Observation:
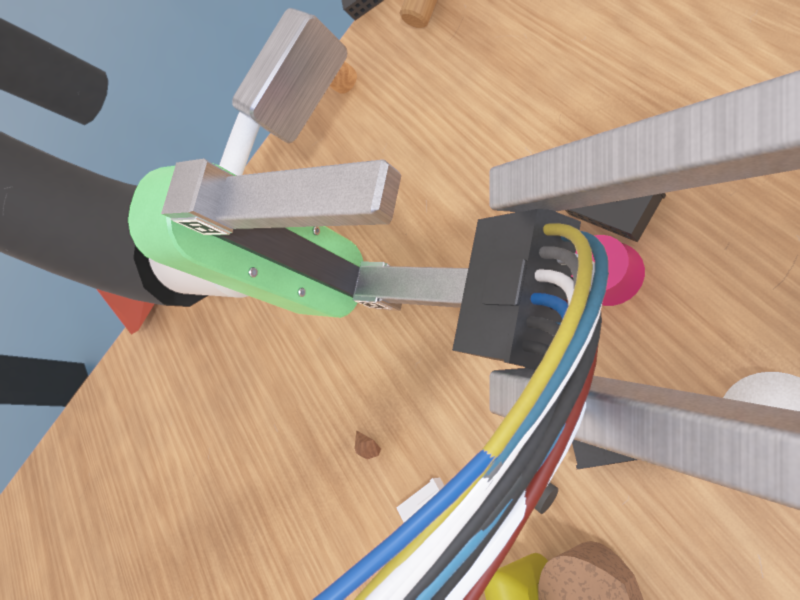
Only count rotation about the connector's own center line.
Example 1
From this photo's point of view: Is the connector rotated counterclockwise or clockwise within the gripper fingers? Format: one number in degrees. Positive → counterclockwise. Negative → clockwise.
-13
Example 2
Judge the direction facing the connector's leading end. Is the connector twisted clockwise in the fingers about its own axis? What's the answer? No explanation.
No
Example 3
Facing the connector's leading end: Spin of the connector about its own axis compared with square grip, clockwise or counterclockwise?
Counterclockwise
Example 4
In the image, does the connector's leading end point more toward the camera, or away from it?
Away
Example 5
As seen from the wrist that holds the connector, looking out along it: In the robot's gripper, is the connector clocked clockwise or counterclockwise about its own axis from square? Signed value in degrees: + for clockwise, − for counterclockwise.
13
